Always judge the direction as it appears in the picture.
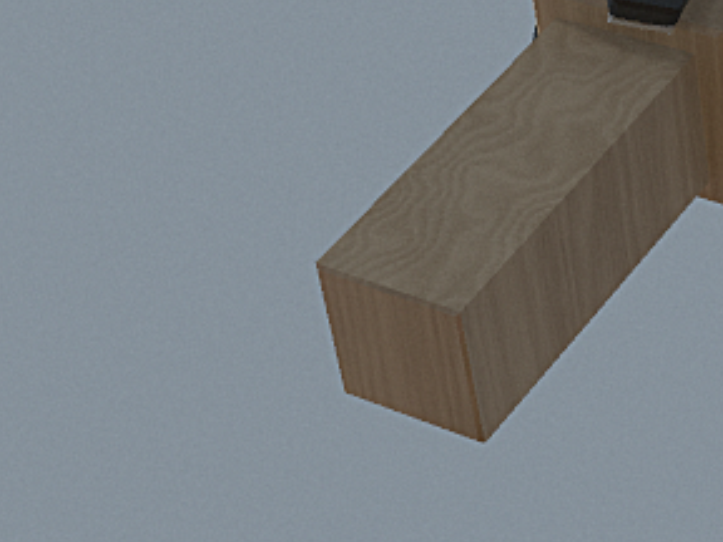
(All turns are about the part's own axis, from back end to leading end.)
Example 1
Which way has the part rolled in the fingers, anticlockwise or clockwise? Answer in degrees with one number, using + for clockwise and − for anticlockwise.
-17
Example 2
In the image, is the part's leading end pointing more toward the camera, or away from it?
Toward
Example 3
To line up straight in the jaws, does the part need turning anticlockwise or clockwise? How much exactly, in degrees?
Clockwise, 17 deg
